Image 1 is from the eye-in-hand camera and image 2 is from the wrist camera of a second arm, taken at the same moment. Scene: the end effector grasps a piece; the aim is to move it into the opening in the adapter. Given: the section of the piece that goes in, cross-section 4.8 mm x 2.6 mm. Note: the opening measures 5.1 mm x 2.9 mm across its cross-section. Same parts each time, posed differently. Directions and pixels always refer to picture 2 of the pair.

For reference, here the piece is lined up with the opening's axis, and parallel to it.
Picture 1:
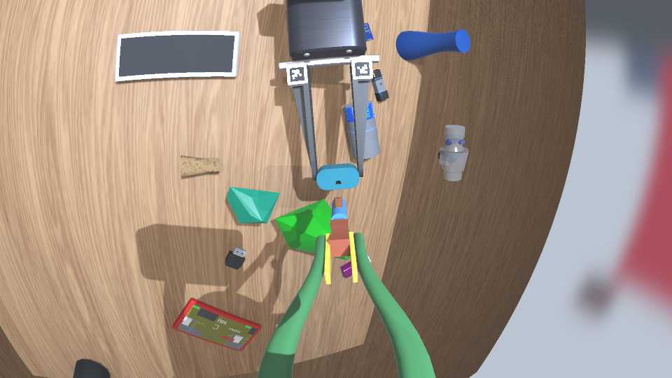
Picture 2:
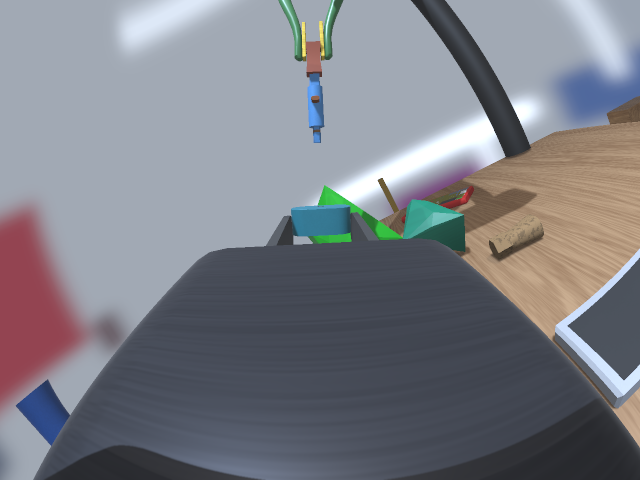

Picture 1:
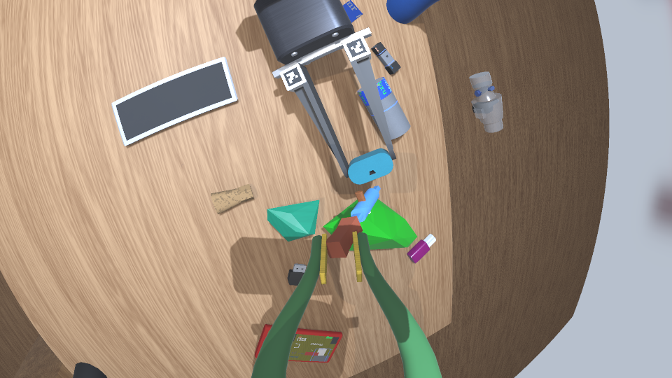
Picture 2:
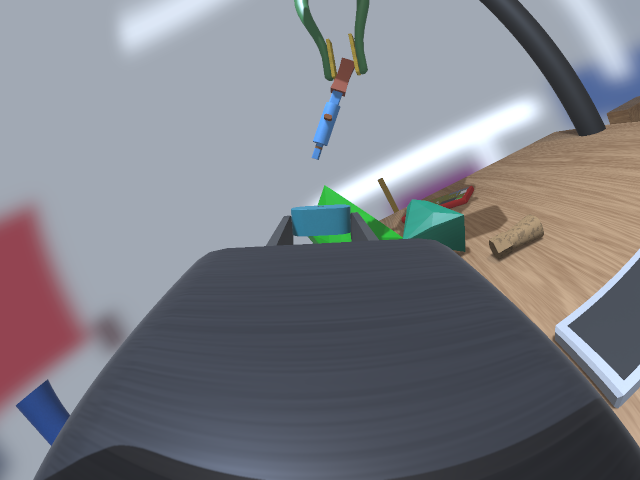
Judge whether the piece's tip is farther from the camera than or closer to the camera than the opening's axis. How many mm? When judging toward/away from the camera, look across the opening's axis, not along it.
Farther, 2 mm

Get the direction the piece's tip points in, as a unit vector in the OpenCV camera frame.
[-0.31, 0.92, 0.24]

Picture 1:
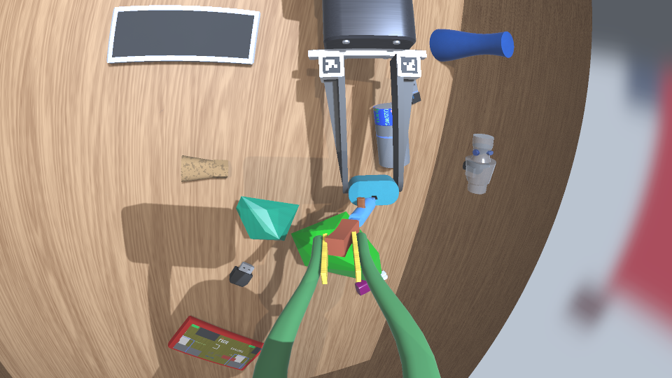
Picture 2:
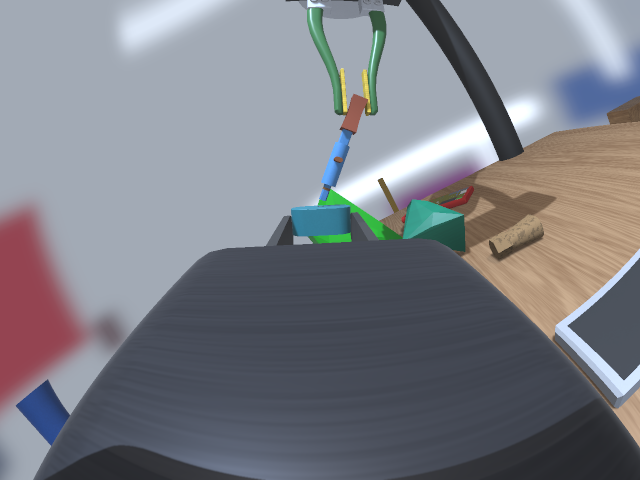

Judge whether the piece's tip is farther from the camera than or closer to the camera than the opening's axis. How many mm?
0 mm

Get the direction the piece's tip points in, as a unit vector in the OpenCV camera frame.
[-0.33, 0.92, 0.21]

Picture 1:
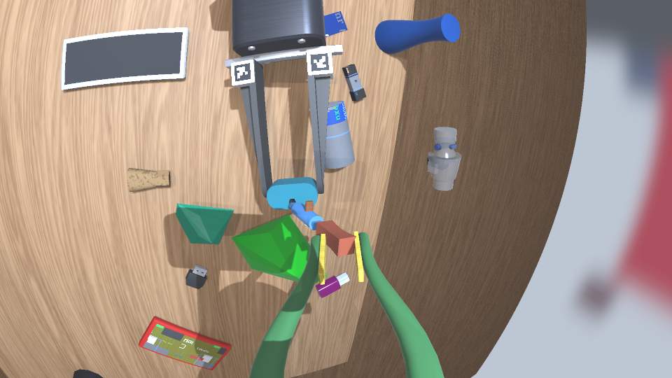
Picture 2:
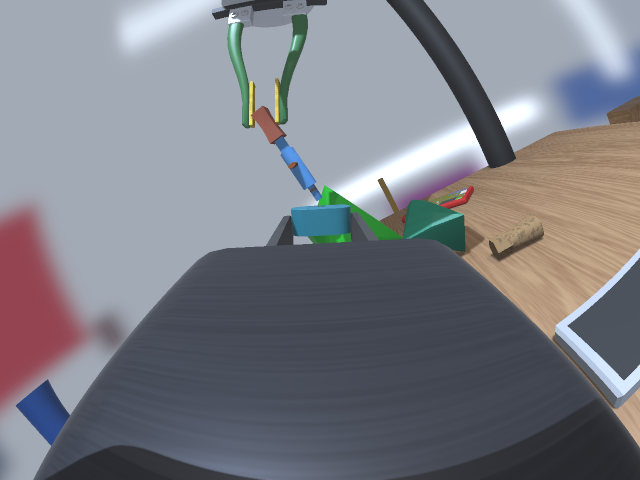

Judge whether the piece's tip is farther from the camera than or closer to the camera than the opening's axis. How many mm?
Farther, 1 mm

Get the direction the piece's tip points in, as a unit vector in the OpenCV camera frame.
[0.55, 0.81, 0.20]
